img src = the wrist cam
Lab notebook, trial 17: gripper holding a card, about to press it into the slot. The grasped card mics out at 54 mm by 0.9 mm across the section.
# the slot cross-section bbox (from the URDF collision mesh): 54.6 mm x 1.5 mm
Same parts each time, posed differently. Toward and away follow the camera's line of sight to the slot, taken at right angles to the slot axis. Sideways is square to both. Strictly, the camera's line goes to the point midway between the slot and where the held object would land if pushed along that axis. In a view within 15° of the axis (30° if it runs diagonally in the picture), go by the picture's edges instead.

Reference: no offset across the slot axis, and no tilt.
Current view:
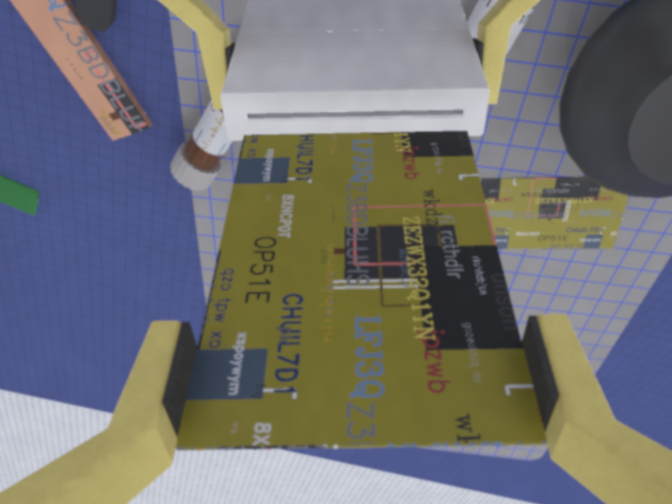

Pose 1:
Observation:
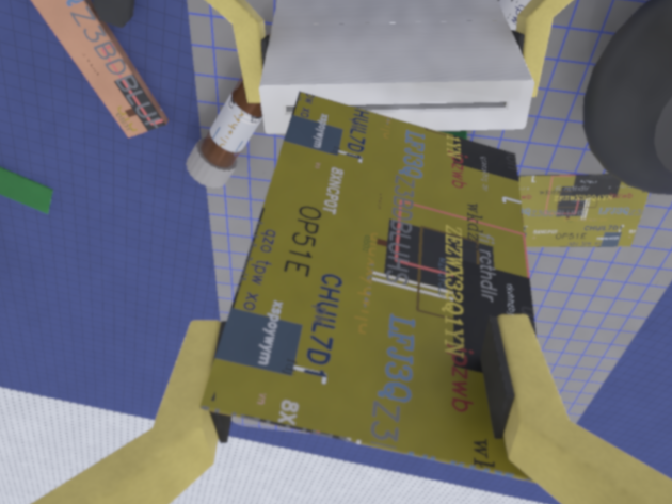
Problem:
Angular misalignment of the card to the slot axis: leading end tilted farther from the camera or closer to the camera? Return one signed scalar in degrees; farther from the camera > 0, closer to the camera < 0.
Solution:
-1

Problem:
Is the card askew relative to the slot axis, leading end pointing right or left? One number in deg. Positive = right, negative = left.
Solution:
+7

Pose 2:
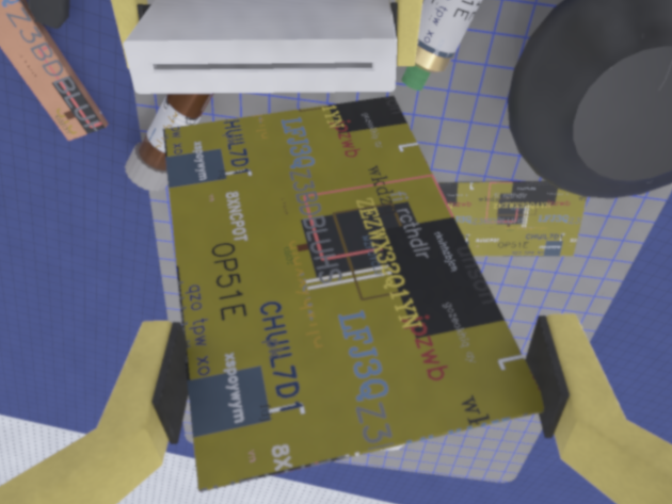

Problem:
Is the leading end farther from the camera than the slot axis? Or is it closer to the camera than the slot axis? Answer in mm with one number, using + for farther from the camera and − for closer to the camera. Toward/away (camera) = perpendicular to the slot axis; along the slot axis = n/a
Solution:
+2

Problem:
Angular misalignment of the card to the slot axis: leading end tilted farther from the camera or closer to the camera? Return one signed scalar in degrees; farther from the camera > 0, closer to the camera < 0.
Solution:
-5

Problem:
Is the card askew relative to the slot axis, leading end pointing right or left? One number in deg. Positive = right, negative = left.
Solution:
-16

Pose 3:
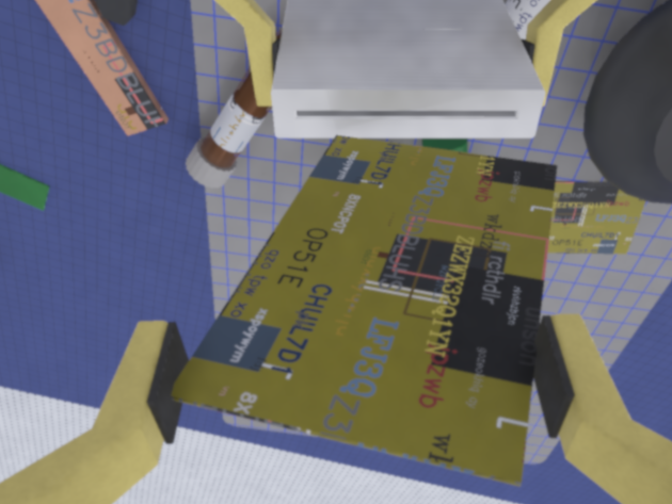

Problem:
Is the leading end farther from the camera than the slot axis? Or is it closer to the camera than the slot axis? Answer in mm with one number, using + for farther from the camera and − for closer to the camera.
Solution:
+6

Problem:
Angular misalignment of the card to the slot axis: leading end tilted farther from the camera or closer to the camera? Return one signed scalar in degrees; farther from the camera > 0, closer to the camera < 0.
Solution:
+6

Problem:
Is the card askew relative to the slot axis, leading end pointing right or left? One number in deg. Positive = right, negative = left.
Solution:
+16

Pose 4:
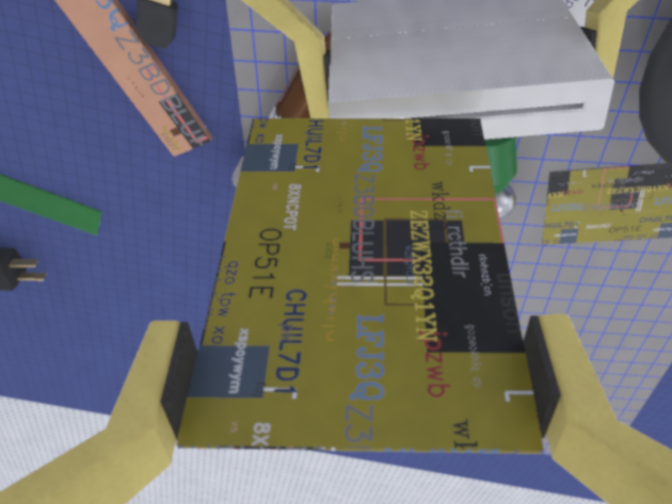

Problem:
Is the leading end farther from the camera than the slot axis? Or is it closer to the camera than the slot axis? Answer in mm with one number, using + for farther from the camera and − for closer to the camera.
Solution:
-5

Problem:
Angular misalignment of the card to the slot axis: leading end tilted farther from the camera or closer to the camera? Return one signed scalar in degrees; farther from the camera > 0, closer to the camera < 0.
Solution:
-3

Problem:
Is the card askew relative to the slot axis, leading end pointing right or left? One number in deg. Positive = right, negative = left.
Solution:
+3

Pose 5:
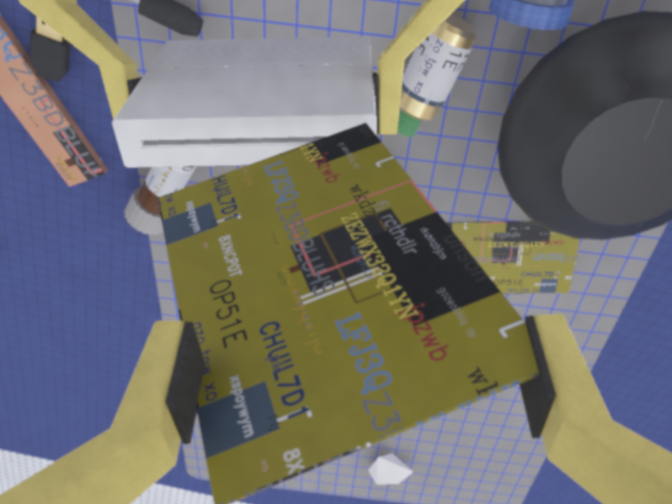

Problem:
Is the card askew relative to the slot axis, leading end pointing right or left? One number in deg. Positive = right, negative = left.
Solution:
-18

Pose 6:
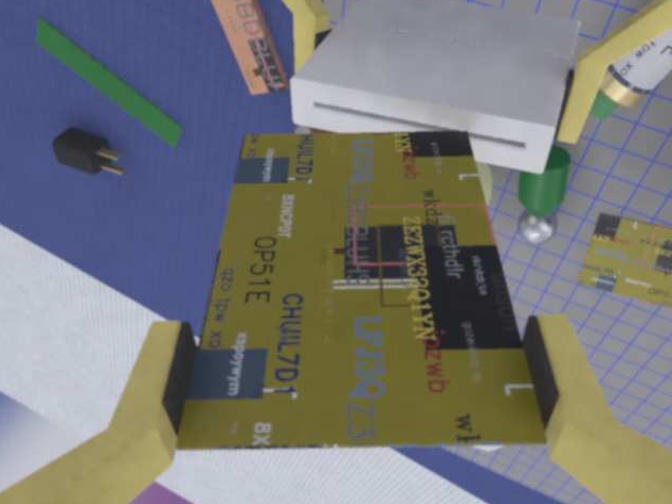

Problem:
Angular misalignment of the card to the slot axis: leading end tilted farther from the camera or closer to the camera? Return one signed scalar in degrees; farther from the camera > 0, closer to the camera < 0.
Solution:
+10

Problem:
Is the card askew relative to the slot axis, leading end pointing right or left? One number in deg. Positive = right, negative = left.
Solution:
-17

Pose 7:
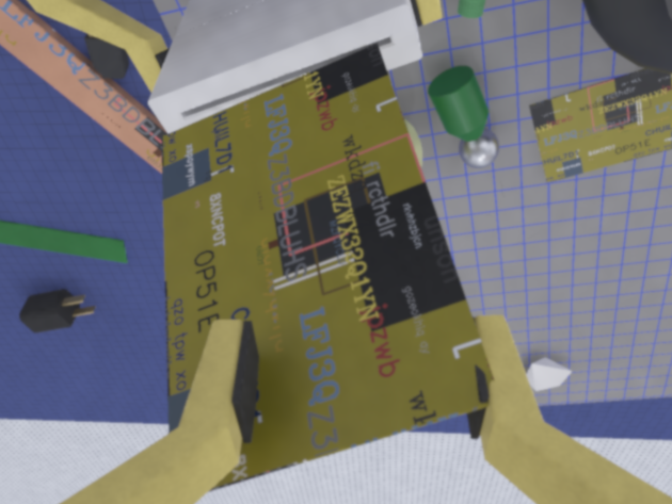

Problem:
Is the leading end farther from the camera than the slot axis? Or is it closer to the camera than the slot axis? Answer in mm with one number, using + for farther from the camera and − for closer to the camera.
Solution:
-1

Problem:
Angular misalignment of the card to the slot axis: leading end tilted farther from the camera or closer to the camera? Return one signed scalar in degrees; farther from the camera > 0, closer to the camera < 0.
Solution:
-7

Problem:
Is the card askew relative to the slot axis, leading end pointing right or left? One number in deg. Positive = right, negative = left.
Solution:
-12
